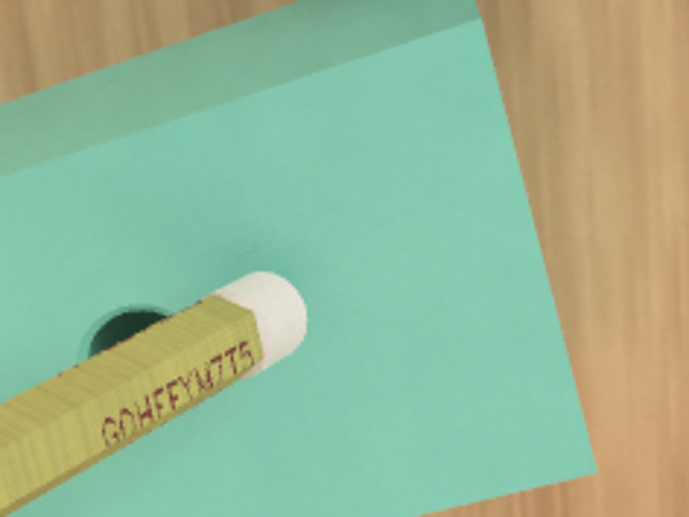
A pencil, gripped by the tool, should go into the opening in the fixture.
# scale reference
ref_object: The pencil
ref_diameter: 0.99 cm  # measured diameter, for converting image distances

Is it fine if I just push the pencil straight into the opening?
Not yet. Tilt the pencil's tail end 29° right and 2° to the far side, pivoting on its leading end. Shift the pencil 14 mm left and 9 mm to the far side. Then guide it straight in.
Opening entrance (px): [140, 363]
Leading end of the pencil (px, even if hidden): [270, 313]
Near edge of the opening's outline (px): [144, 314]
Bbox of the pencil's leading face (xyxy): [238, 278, 303, 347]
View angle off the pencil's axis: 33°
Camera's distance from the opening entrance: 22.5 cm
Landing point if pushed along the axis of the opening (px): [270, 300]
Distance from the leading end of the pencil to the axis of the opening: 16 mm
